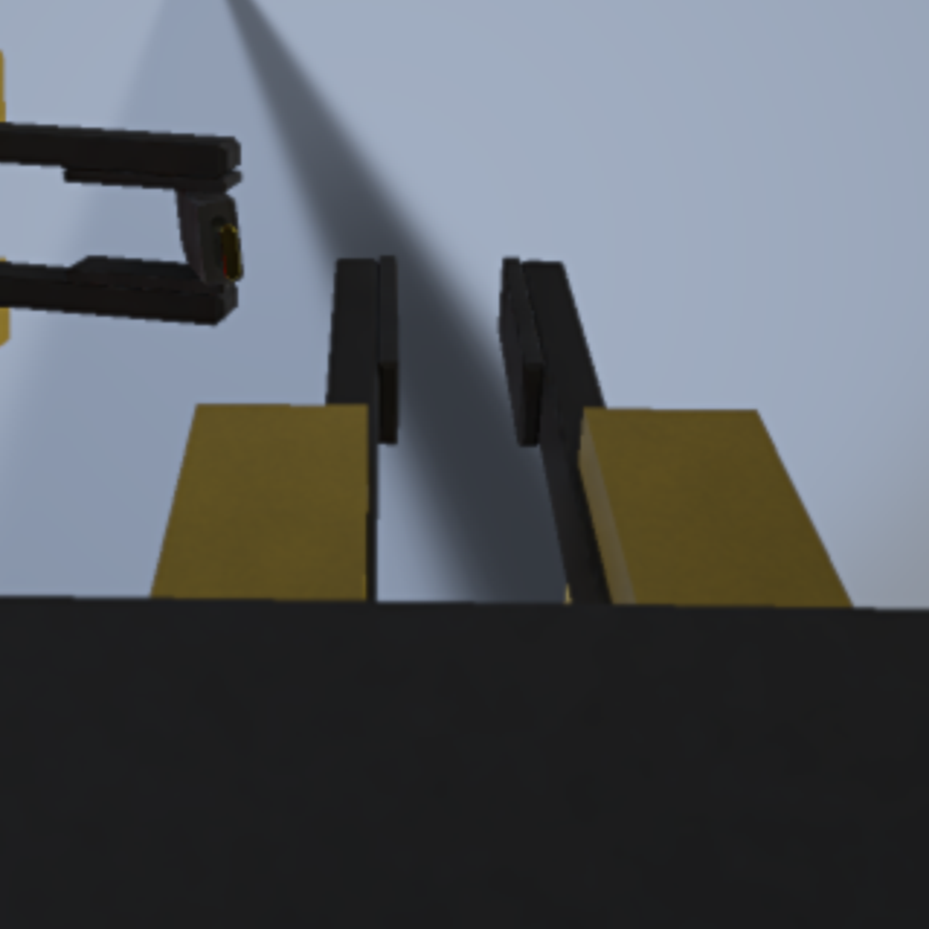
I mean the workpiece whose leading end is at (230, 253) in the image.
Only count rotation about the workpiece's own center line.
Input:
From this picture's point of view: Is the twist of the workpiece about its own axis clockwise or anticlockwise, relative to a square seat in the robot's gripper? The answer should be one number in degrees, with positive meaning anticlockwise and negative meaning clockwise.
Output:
+7
